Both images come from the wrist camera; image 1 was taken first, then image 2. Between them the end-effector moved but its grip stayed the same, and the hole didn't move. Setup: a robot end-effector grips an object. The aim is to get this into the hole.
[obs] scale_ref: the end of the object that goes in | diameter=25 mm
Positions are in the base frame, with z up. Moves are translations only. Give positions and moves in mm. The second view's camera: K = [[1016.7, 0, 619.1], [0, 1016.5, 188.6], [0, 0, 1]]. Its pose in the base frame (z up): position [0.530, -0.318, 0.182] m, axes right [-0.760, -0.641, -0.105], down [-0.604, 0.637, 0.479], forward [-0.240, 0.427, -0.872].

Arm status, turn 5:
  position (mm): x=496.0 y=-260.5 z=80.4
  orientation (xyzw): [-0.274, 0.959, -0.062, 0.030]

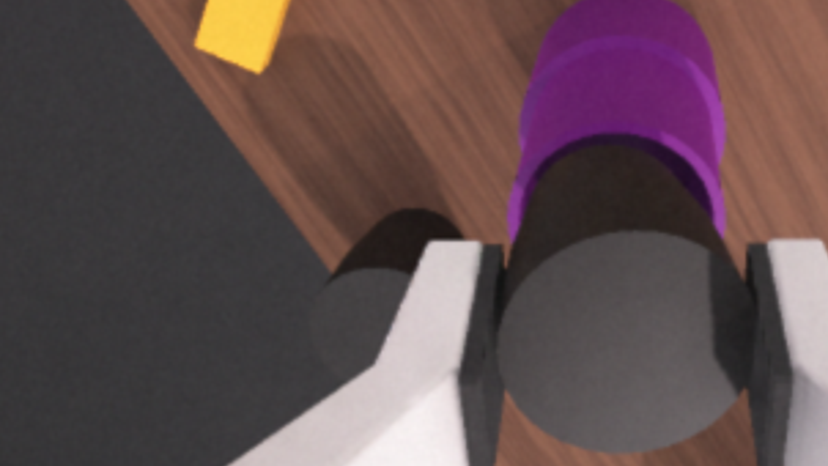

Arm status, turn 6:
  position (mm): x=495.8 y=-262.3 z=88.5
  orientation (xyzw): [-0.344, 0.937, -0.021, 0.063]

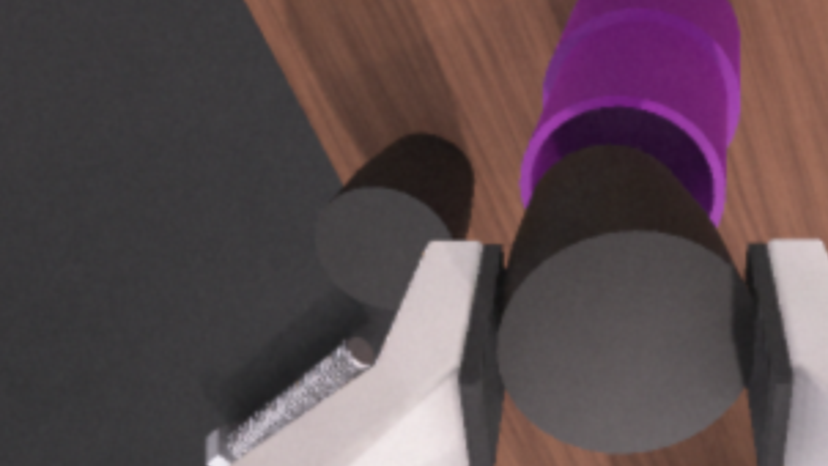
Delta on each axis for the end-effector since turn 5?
x=-0.2 y=-1.8 z=8.1
